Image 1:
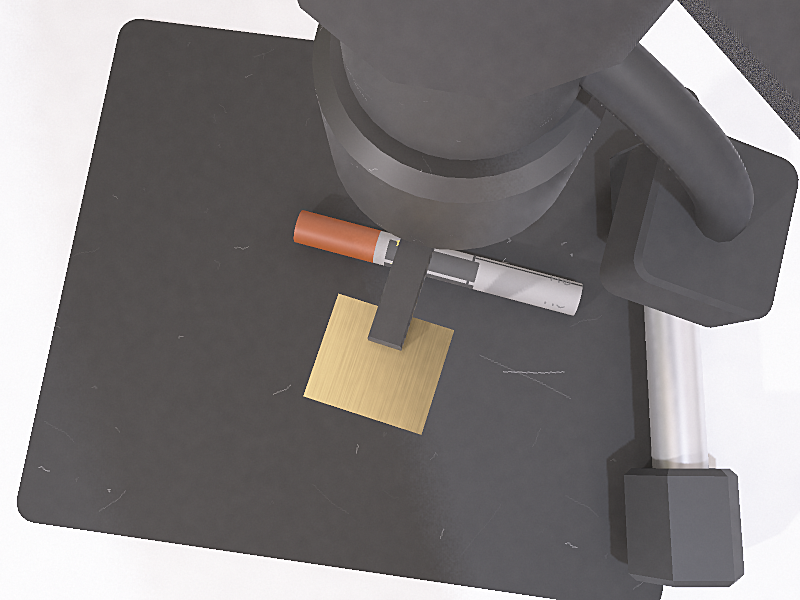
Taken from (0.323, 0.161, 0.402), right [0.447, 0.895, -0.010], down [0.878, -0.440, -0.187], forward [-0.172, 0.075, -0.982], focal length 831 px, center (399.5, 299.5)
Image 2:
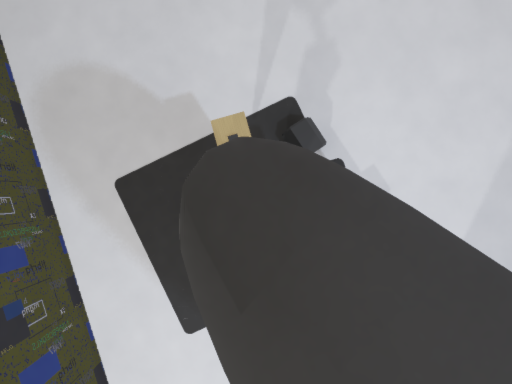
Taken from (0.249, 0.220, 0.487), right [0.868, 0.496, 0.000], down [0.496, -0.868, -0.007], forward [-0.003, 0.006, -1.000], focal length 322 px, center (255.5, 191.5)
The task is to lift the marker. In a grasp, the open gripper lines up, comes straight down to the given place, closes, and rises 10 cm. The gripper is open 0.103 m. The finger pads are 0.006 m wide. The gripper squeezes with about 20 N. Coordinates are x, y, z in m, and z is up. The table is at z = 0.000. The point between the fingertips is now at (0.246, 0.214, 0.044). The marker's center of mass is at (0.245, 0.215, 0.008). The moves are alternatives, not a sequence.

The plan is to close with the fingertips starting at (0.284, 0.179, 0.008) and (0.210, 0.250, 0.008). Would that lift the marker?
Yes.

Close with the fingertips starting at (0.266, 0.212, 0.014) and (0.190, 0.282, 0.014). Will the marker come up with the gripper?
No

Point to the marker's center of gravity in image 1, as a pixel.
(436, 262)

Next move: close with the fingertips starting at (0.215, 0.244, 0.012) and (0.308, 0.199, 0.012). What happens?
It slips out of the fingers as they lift.

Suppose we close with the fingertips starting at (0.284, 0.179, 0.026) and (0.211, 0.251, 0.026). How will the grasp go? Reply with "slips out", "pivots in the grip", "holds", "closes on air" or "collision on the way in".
closes on air

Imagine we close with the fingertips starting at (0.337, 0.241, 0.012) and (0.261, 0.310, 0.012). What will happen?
A finger hits the dumbbell on the way in.
